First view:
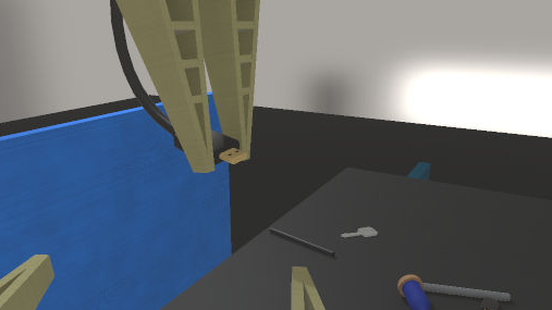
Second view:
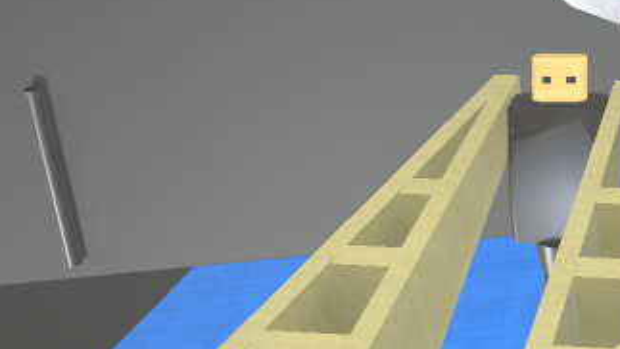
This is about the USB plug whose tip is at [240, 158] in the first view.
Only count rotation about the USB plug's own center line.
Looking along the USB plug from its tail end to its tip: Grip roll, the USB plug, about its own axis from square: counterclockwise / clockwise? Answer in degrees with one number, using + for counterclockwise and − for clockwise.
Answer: -7
